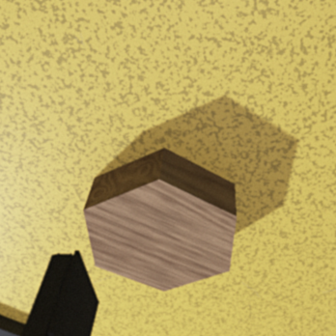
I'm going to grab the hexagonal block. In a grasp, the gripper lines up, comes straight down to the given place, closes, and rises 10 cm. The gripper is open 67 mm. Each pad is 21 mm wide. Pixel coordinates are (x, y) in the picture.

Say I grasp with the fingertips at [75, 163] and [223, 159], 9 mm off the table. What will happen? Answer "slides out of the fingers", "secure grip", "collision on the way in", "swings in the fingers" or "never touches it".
slides out of the fingers
